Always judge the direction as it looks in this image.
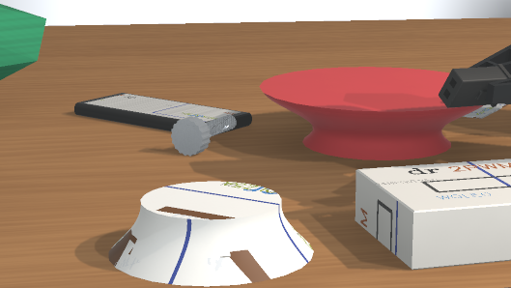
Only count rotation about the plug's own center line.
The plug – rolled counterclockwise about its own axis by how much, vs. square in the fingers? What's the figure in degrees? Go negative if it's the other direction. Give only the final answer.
-25

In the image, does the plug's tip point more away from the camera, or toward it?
toward
